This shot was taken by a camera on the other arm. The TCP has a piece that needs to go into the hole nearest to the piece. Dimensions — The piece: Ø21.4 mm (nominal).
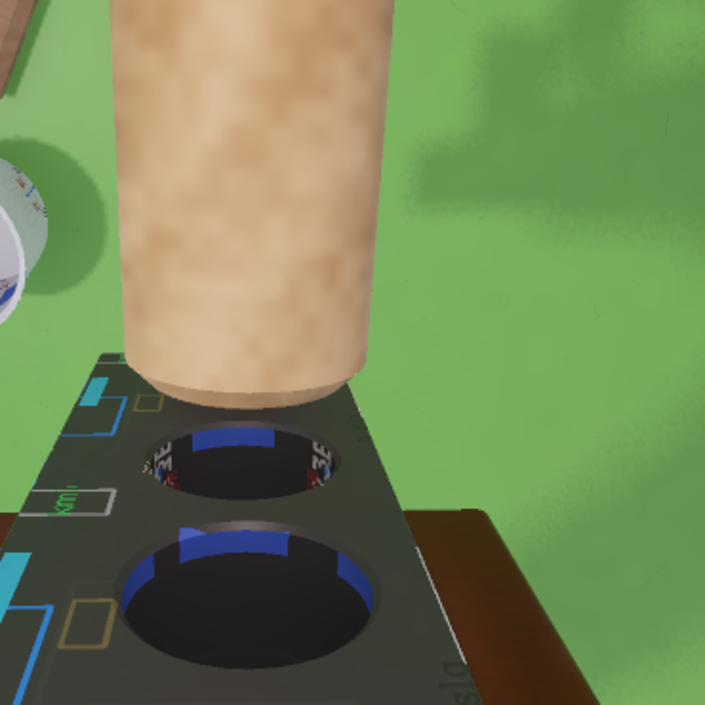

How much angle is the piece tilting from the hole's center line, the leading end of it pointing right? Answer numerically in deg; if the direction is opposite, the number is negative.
-1
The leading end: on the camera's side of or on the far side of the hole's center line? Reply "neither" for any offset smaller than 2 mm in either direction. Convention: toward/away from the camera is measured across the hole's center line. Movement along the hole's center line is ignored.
Far side
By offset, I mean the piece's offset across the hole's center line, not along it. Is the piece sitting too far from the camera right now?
Yes
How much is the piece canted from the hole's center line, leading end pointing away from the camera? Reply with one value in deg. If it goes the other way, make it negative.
0
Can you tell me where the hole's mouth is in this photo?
(247, 583)
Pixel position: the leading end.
(245, 375)
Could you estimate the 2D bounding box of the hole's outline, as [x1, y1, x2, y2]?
[120, 524, 373, 662]
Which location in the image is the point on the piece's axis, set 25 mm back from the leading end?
(250, 69)
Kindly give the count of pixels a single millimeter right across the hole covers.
11.3
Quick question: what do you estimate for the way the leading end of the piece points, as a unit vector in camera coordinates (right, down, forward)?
[-0.02, 0.92, 0.40]
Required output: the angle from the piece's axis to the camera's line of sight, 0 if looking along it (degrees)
72 degrees
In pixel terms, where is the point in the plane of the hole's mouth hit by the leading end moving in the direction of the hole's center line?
(245, 533)
